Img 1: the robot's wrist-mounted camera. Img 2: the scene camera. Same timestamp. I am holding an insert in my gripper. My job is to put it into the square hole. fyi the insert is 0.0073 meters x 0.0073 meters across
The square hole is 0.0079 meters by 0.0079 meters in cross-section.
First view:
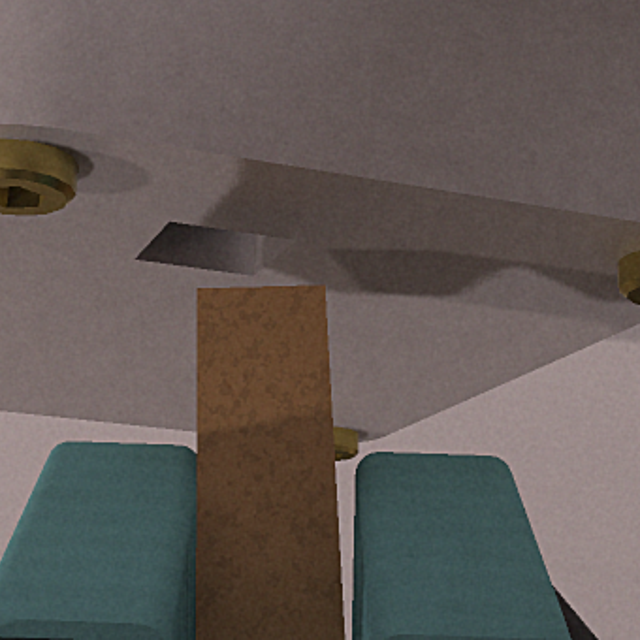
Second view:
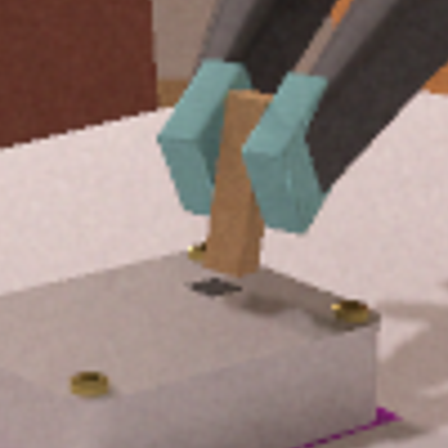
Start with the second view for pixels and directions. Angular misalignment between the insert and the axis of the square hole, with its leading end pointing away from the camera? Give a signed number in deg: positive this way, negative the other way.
-5

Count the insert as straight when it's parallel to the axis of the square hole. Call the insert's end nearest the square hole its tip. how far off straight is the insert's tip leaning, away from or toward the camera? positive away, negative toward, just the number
-5°

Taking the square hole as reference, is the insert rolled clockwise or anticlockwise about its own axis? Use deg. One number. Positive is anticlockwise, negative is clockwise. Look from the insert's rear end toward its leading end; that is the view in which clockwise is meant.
20

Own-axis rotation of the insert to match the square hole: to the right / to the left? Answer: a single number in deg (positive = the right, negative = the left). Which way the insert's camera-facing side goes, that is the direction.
-20

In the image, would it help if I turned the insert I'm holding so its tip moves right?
Yes

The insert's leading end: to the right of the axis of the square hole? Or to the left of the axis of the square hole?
right

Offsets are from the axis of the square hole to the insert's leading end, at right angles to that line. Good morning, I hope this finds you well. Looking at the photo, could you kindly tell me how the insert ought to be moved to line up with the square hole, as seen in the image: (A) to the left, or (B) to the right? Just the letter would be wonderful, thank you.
A

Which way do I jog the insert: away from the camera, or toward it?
away

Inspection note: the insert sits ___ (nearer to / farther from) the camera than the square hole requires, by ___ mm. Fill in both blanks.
Nearer to, 1.2 mm
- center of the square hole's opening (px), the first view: (213, 250)
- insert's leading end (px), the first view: (261, 313)
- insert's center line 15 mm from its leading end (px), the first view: (269, 583)
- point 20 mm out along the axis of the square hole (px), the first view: (194, 613)
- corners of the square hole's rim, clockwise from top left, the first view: (169, 221), (296, 240), (253, 276), (134, 259)
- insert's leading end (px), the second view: (230, 269)
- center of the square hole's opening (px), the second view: (213, 287)
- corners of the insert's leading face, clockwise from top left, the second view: (202, 267), (222, 262), (257, 271), (238, 277)
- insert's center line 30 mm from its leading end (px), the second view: (254, 105)
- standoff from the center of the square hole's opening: 3.8 mm
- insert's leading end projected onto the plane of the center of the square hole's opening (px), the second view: (229, 290)
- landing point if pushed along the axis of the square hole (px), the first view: (264, 249)
